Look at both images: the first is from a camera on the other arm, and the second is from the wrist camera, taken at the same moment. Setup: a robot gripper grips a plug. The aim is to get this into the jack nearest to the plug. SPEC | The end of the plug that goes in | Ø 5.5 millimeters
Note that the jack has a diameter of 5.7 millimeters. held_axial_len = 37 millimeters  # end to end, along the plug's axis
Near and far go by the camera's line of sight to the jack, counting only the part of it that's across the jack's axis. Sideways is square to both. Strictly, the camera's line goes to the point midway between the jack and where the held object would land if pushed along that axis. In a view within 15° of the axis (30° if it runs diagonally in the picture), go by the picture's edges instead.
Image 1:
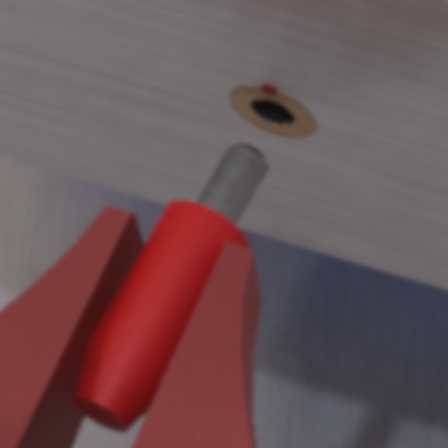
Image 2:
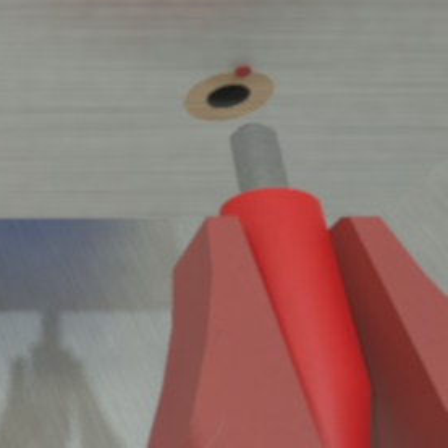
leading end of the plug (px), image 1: x=251, y=153
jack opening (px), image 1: x=272, y=111
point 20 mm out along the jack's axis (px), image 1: x=213, y=251
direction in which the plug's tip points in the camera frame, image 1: [0.43, -0.80, 0.41]
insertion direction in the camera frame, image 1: [0.33, -0.84, 0.43]
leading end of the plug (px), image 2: x=251, y=132
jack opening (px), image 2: x=228, y=96
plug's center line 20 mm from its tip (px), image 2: x=285, y=286
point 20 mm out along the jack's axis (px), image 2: x=274, y=234
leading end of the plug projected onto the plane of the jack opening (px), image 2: x=235, y=85
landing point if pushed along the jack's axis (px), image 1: x=272, y=102
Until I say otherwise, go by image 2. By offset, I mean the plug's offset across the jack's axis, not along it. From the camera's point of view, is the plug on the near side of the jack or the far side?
The near side.
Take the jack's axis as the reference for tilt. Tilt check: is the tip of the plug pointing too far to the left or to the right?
right
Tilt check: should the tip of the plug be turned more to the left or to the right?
left
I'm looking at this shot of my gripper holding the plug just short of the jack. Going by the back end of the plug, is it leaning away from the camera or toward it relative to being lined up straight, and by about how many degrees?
Toward the camera, 3°
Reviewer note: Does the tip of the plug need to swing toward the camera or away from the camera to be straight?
The tip needs to swing 3° toward the camera.
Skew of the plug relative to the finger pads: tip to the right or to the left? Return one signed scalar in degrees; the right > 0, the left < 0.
6
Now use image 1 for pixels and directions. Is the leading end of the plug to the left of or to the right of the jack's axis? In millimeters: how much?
0.5 mm left
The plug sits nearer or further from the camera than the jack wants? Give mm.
Nearer, 2.4 mm.
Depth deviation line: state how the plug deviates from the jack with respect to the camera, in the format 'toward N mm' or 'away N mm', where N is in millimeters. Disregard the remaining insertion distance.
toward 2.4 mm
